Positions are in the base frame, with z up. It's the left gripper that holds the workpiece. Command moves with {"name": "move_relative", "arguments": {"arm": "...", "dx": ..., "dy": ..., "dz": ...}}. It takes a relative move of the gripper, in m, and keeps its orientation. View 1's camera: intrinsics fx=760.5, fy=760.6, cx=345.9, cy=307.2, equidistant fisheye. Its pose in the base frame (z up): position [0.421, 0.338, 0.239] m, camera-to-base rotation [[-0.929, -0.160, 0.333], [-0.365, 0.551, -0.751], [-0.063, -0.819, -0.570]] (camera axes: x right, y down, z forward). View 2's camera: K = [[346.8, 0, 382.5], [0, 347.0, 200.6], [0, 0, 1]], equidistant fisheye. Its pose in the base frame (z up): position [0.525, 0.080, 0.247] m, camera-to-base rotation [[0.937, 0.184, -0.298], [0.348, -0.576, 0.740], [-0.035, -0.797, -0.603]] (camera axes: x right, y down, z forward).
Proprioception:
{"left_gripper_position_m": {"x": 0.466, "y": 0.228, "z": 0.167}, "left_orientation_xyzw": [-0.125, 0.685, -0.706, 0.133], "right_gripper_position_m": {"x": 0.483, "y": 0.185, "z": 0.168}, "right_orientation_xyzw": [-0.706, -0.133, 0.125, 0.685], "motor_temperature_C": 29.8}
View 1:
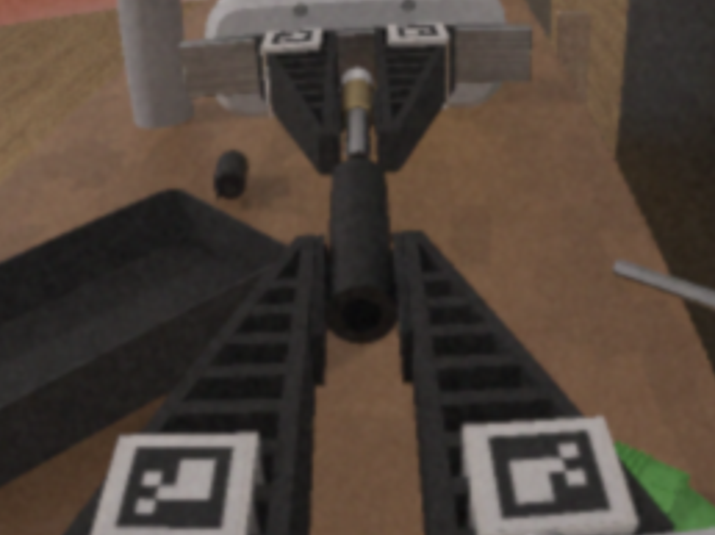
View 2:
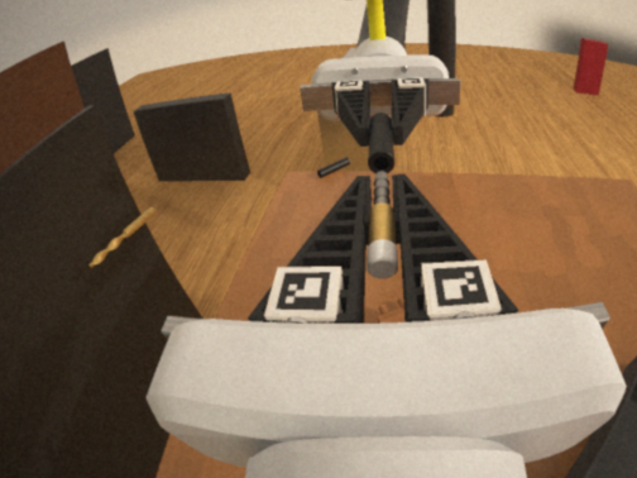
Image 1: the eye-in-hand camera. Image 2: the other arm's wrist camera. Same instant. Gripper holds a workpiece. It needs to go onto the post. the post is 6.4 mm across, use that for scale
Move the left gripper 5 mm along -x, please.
{"name": "move_relative", "arguments": {"arm": "left", "dx": -0.005, "dy": 0.000, "dz": 0.000}}
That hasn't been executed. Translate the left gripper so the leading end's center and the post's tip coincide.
{"name": "move_relative", "arguments": {"arm": "left", "dx": 0.004, "dy": -0.010, "dz": 0.000}}
